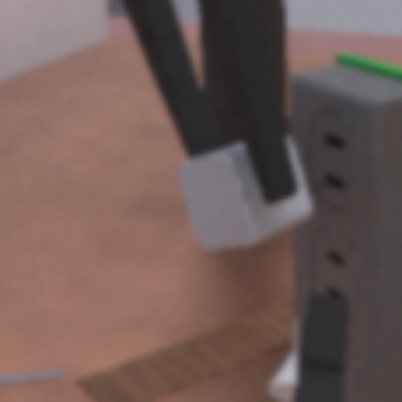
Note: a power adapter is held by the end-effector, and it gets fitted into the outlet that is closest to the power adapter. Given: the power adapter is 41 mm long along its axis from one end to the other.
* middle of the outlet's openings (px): (334, 161)
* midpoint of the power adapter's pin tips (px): (310, 165)
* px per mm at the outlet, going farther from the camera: 2.0
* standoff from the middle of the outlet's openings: 3 mm
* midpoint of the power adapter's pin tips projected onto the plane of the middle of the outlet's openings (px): (319, 163)
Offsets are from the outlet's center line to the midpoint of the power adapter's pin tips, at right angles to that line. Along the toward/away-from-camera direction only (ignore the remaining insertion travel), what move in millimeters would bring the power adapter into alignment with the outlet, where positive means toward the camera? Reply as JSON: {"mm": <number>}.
{"mm": 8}
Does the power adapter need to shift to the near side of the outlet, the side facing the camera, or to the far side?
near
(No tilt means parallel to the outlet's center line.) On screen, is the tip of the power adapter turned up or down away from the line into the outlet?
up
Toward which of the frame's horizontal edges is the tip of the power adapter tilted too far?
Toward the top edge
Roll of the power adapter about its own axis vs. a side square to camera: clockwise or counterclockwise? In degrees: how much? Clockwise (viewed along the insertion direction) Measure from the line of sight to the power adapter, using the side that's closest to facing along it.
Can't tell exactly from this view: probably between 28° clockwise and 1° counterclockwise. A closer look or another angle would help.
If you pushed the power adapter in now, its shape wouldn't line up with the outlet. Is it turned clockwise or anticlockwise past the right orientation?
It's turned anticlockwise past it.
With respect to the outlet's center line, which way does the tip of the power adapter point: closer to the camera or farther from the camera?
farther
